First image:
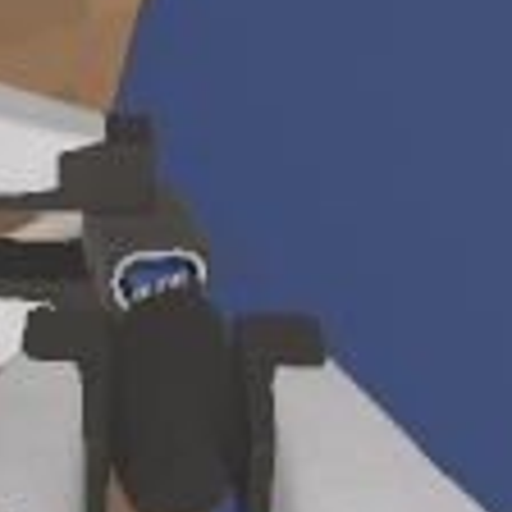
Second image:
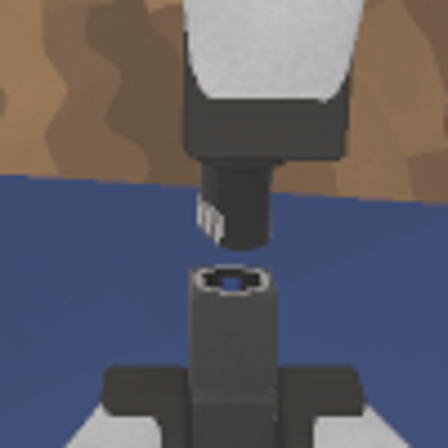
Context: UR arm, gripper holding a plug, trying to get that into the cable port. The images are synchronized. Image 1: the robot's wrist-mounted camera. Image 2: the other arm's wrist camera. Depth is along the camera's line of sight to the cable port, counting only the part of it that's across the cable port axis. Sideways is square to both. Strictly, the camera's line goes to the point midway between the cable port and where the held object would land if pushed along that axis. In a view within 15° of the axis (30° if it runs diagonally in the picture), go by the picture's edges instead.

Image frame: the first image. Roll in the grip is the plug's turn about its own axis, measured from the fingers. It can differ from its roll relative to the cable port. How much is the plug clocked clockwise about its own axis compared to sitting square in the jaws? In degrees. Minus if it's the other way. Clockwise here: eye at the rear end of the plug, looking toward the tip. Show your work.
Across its tip, its midline runs from (129, 311) to (206, 287)
Square in the fingers, that would run from (127, 298) to (208, 300)
So it's rolled about 22° counterclockwise
Final answer: -22

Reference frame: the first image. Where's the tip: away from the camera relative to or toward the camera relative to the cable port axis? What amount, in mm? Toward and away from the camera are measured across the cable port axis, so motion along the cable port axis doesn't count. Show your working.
The first image: tip at (167, 299), cable port at (159, 280)
The second image: tip at (233, 234), cable port at (231, 279)
Let g be the gap along the axis, d the offset away from the first image's camera, and s the offset to the right in the first image
s ≈ -0.1 mm
In the first image it looks 2.6 mm out along the axis: 0.46 g + 0.89 d = 2.6
In the second image it looks 5.2 mm out along the axis: 0.97 g + 0.11 d + 0.21 s = 5.2
Solving: g = 5.4 mm, d = 0.1 mm
Final answer: Away, 0.1 mm

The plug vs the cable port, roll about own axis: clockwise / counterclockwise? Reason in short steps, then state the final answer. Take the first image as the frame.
Across its tip, its midline runs from (129, 311) to (206, 287)
Matched to the cable port, that would run from (127, 298) to (208, 300)
So it's rolled about 22° counterclockwise
Final answer: Counterclockwise

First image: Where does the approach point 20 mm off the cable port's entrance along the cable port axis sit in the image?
(194, 351)

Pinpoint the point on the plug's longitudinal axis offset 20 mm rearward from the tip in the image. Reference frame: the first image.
(171, 378)

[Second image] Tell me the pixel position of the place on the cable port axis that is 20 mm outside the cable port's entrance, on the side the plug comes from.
(233, 106)

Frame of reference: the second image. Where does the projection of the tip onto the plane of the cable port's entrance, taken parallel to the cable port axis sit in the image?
(233, 279)

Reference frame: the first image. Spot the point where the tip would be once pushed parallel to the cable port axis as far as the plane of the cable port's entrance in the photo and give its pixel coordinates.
(159, 282)
